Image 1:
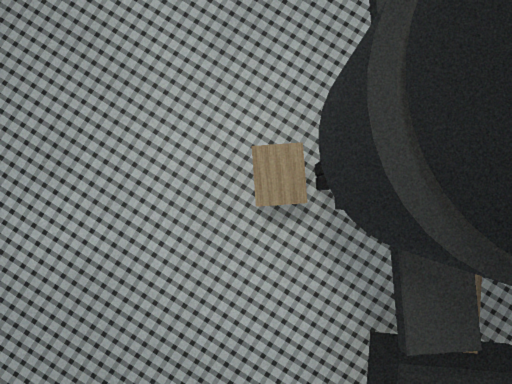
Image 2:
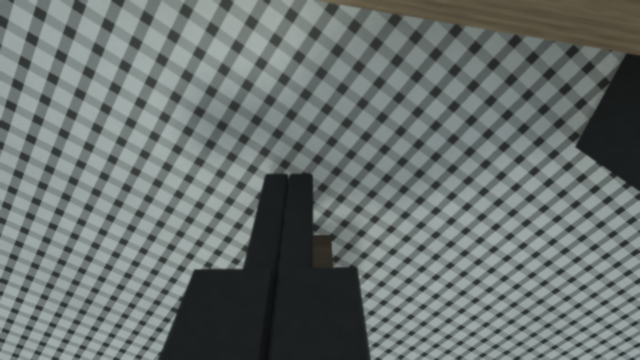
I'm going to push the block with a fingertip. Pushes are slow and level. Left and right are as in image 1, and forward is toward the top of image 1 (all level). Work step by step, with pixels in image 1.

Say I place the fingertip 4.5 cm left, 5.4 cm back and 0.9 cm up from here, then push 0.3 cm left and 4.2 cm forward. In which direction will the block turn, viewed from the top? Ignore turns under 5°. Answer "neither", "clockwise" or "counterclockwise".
Center of mass: [276, 177]
Path: [262, 261] to [257, 194]
Looking along the push, its line passes 1.2 cm left of the center of mass.
Pushing on the left turns it clockwise.
Answer: clockwise
